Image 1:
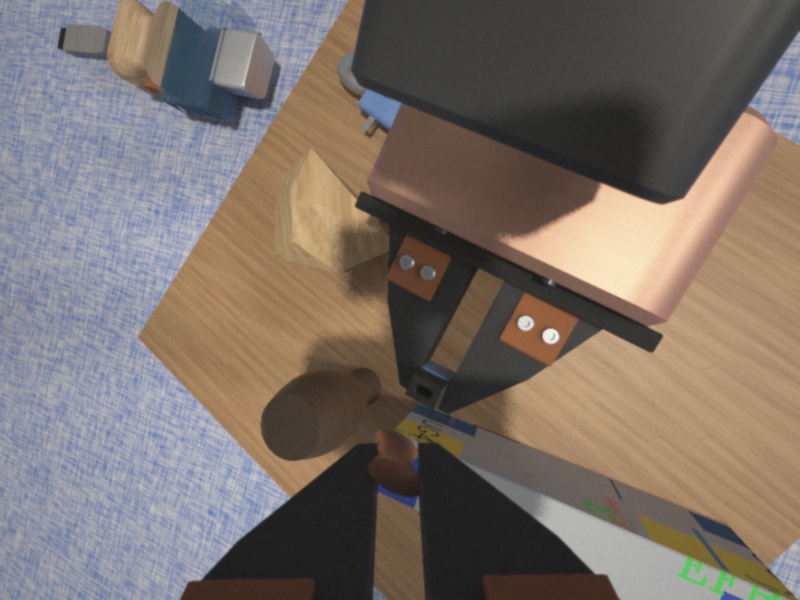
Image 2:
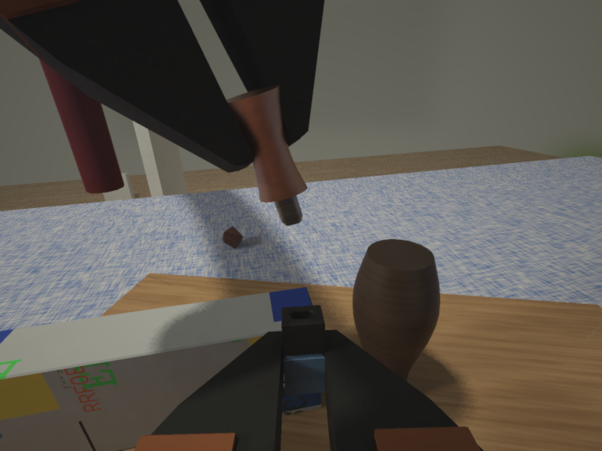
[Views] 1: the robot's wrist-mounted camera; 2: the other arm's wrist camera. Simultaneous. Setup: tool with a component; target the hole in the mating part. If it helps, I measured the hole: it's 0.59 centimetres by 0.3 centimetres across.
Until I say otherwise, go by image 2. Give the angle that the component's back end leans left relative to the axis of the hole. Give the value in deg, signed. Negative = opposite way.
13.8
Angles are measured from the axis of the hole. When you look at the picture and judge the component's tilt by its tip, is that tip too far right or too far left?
The tip is too far right.
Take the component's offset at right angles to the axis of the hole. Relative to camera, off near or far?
Far
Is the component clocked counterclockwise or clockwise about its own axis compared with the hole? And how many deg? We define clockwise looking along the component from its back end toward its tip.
2.4° clockwise
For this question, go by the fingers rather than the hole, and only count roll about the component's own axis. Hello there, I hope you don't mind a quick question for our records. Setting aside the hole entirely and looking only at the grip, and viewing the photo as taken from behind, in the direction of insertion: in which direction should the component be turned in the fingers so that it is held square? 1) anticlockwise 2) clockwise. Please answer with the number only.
1
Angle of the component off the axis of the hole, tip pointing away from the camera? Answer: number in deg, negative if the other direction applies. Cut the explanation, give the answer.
15.8
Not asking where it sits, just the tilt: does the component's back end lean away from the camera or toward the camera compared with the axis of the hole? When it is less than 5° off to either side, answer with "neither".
toward
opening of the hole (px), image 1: (423, 391)
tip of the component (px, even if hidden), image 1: (396, 435)
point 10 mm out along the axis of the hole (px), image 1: (414, 401)
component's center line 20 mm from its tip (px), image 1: (396, 459)
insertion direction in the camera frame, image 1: [0.32, -0.05, 0.94]
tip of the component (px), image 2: (293, 222)
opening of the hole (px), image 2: (302, 314)
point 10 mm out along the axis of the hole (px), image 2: (301, 279)
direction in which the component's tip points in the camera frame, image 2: [0.25, 0.78, 0.57]
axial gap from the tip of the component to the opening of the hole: 22.9 mm
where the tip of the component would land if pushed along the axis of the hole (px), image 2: (296, 302)
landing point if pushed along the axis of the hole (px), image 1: (420, 408)
